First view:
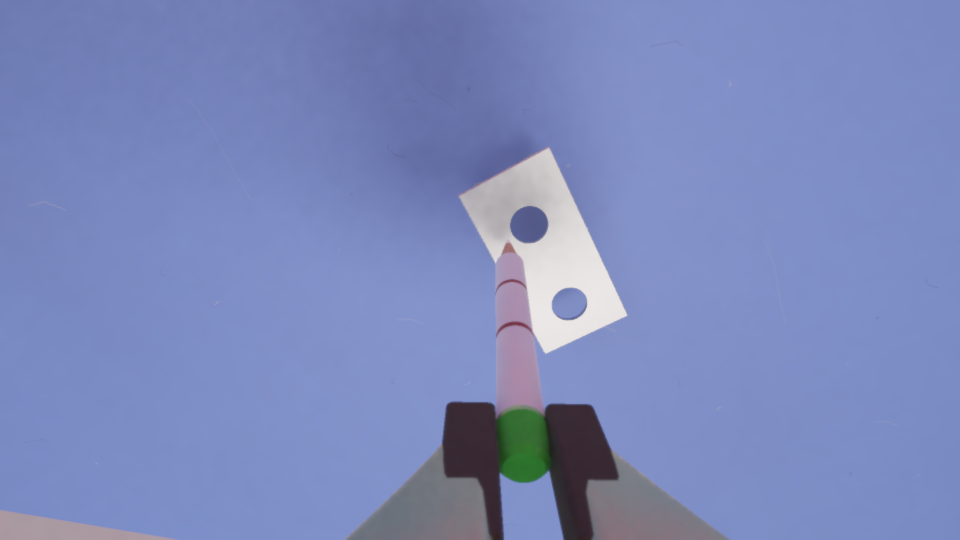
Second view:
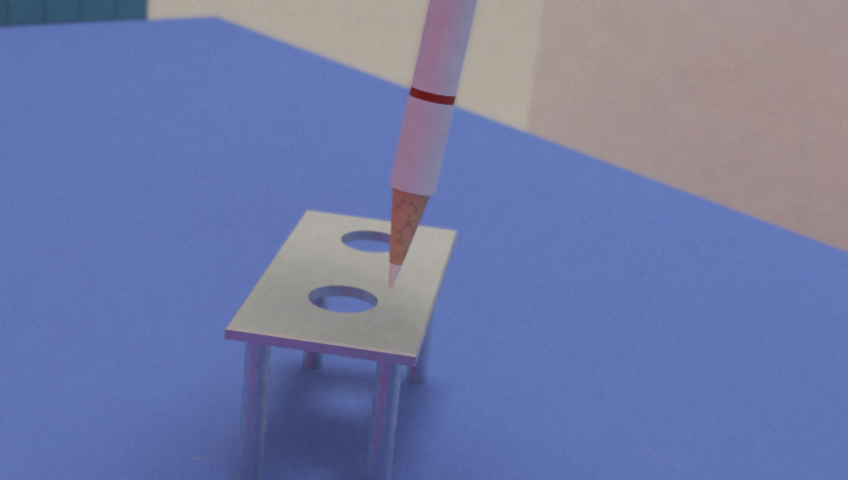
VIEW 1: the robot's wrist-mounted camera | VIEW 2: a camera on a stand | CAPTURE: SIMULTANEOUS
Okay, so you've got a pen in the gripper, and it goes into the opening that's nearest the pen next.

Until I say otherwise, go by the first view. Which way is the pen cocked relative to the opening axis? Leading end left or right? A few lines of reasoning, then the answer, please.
Leading end at [507, 240]
50 mm back along its center line: [513, 312]
If it were straight, that would be at [521, 288]
The difference has a component of 7.1 px left
At about 3.79 px/mm, that's 7.1 / 3.79 = 1.9 mm
Its back end leans asin(1.9 / 50) = 2° that way, so its leading end points right
So: Right
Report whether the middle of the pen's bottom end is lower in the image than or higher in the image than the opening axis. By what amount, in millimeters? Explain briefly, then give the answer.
Leading end at [507, 240], opening at [529, 225]
Gap along the axis ≈ 3.8 mm
Pushed straight in, it lands at [507, 237]
Its miss has a component of 12.9 px down in the image
Scale that way ≈ 2.6 px/mm
Offset = 12.9 / 2.6 = 5.0 mm
So: 5.0 mm lower
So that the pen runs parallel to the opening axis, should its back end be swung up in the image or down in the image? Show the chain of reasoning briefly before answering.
Leading end at [507, 240]
50 mm back along its center line: [513, 312]
If it were straight, that would be at [521, 288]
The difference has a component of 25.1 px down in the image
At about 3.52 px/mm, that's 25.1 / 3.52 = 7.1 mm
Its back end leans asin(7.1 / 50) = 8° that way, so its leading end points up in the image
So: Up
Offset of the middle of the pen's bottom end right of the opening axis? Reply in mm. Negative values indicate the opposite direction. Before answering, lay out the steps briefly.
Leading end at [507, 240], opening at [529, 225]
Gap along the axis ≈ 3.8 mm
Pushed straight in, it lands at [507, 237]
Its miss has a component of 21.6 px left
Scale that way ≈ 2.66 px/mm
Offset = 21.6 / 2.66 = 8.1 mm
So: -8.1
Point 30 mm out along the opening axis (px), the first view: [540, 246]
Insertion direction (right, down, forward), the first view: [-0.01, -0.31, 0.95]
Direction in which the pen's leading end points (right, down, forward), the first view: [0.03, -0.45, 0.89]
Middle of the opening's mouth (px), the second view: [343, 298]
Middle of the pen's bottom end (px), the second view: [390, 287]
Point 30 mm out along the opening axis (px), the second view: [355, 159]
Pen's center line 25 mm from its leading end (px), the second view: [416, 169]
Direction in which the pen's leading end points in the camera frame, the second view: [-0.21, 0.95, 0.24]
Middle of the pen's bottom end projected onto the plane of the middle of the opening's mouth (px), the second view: [388, 304]
